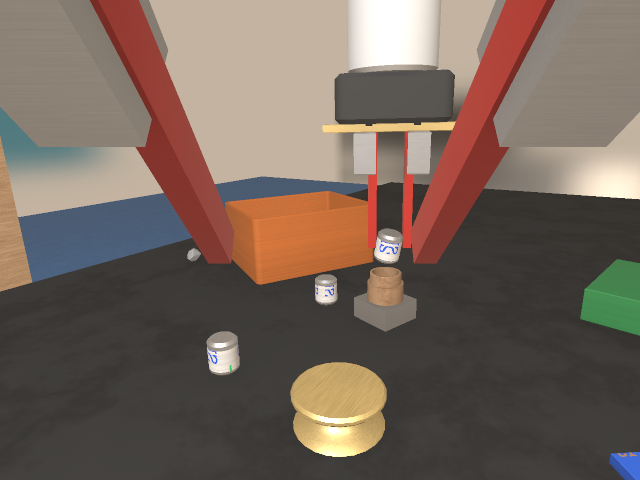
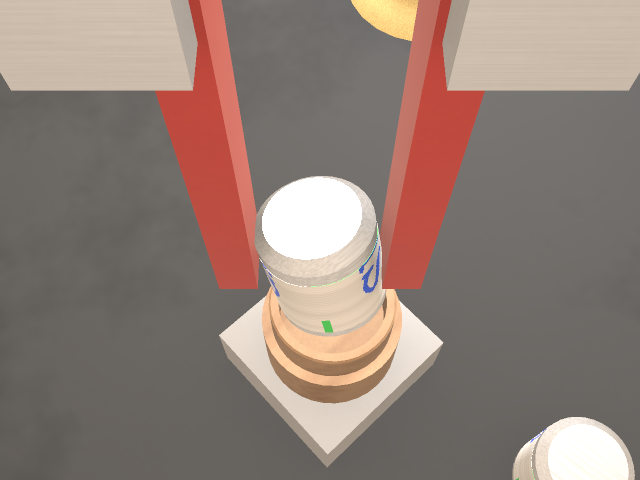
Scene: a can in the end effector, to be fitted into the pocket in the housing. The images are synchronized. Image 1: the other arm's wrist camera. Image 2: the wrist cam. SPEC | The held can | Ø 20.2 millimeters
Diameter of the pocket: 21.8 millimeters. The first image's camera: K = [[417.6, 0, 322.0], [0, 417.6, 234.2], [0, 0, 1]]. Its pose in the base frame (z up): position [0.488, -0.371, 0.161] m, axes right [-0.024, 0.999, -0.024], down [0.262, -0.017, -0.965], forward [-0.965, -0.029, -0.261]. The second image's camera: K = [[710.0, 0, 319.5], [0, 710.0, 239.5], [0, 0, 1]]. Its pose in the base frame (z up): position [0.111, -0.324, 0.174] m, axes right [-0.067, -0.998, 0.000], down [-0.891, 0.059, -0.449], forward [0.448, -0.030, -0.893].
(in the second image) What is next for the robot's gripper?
Swing the can's rear end 10 degrees right and 8 degrees toward the camera, pivoting on its leading end. Shift the can 0.002 m away from the camera. Then guide it straight in.
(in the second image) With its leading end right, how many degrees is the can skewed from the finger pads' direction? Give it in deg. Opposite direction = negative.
9
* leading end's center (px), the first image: [385, 259]
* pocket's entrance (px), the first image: [385, 271]
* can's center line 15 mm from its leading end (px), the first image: [389, 242]
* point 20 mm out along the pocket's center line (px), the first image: [385, 248]
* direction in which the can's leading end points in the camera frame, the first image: [-0.13, 0.90, 0.41]
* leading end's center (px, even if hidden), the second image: [333, 292]
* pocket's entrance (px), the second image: [332, 301]
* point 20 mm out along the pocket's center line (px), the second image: [334, 258]
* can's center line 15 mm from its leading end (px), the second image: [320, 248]
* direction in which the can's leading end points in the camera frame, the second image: [0.16, 0.57, 0.81]
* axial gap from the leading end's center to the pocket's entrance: 0.010 m
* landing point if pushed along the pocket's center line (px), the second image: [332, 312]
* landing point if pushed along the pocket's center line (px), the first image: [385, 270]
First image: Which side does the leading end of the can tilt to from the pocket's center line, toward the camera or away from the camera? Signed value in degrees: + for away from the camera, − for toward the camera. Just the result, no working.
8
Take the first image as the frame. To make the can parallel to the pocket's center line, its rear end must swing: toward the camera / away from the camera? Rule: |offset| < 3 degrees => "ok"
away
